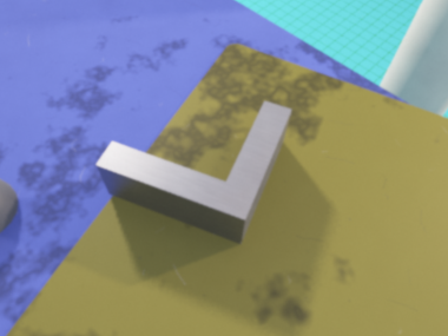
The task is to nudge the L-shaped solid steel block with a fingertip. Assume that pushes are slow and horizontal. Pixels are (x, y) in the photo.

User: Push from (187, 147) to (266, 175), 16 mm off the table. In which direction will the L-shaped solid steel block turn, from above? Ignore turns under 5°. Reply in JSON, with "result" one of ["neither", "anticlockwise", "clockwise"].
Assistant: {"result": "clockwise"}
